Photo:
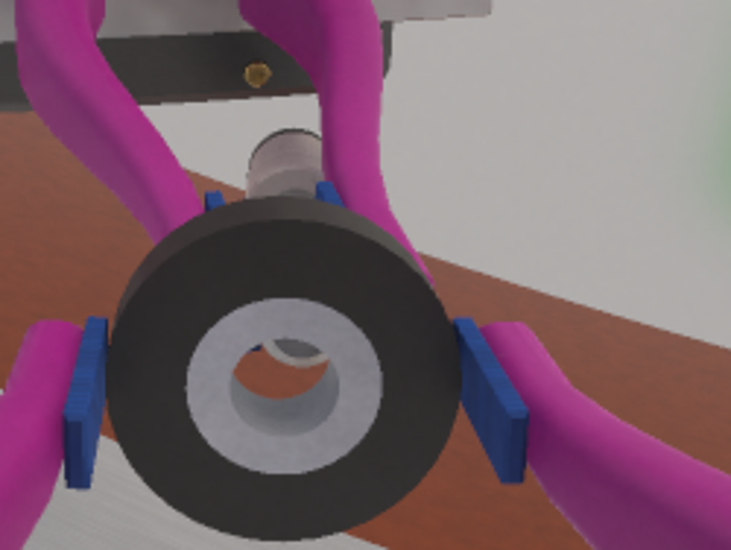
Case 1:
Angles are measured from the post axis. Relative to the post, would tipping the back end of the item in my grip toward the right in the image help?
No

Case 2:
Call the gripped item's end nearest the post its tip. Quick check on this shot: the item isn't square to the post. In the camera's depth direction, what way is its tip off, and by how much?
Toward the camera, 4°

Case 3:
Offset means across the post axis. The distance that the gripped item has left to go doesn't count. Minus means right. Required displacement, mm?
-2.4 mm

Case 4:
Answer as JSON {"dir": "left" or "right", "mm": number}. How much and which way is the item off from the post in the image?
{"dir": "left", "mm": 2.4}

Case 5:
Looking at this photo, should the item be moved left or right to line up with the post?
It should be moved right.

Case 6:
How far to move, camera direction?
1.7 mm toward the camera.

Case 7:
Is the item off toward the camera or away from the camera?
away from the camera

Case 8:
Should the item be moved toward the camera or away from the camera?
toward the camera
